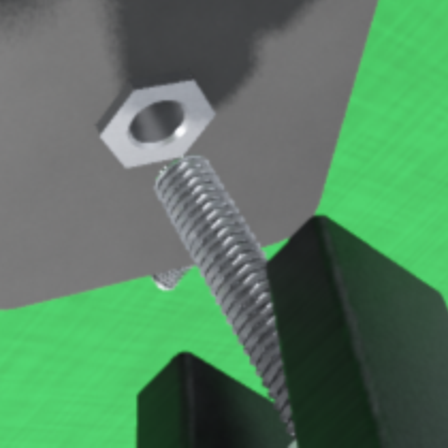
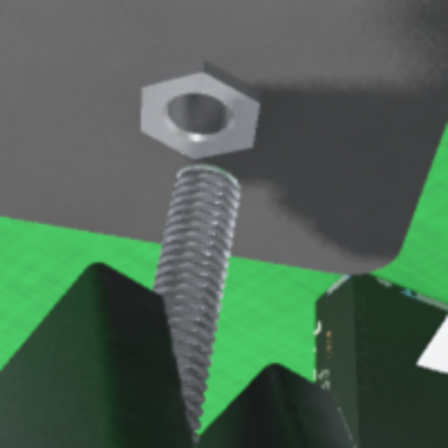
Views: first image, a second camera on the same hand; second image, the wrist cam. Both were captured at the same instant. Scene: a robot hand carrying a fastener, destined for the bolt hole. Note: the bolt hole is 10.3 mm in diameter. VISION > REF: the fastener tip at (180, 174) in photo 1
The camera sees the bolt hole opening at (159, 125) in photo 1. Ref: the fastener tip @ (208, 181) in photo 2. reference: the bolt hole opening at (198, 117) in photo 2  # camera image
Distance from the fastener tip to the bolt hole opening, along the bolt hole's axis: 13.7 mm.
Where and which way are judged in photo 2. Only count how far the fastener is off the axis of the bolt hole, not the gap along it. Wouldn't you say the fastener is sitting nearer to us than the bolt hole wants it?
Yes
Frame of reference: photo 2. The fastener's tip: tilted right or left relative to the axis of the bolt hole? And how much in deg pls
right, 4°
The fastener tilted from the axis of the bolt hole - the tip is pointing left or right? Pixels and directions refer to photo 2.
right
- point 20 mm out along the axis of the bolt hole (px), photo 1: (201, 214)
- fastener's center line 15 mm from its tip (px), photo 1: (225, 251)
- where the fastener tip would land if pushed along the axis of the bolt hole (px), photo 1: (152, 115)
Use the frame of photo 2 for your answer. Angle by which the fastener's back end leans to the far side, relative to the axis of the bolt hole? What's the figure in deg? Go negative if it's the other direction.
7
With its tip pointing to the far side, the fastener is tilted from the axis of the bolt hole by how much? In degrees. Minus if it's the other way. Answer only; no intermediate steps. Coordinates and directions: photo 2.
-7
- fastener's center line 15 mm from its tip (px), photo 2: (191, 272)
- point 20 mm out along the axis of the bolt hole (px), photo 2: (186, 218)
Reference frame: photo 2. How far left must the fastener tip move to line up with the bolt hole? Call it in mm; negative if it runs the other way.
2.7
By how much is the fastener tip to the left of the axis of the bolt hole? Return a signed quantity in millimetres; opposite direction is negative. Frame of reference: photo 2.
-2.7
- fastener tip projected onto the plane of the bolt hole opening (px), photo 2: (215, 113)
